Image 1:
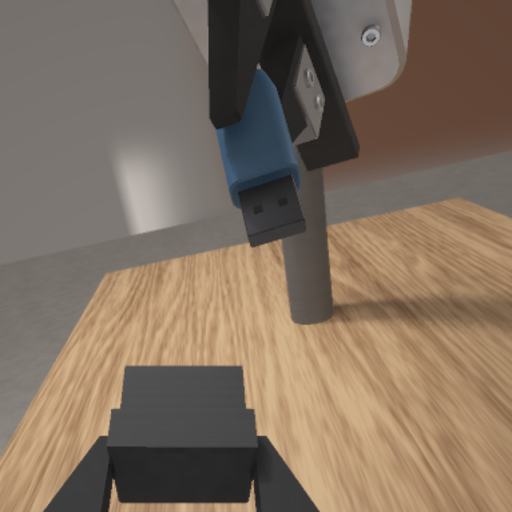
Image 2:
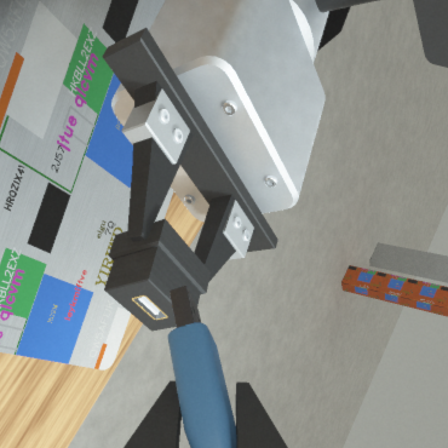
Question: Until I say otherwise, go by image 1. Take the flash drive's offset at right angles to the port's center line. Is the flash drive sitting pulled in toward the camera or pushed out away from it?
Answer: Pulled in toward the camera, 28.8 mm.
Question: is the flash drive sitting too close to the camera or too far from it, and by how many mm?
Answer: too close to the camera, 28.8 mm
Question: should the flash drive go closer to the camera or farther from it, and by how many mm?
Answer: farther from the camera, 28.8 mm
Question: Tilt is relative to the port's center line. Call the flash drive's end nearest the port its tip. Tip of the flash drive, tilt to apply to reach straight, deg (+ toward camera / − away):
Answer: 19°
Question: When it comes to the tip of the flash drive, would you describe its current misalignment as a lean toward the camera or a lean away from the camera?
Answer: Away
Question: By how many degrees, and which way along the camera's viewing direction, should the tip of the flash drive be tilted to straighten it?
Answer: 19° toward the camera
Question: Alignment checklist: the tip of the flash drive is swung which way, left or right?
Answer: right
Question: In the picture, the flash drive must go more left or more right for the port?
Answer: More left
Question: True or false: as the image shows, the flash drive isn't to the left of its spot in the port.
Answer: True
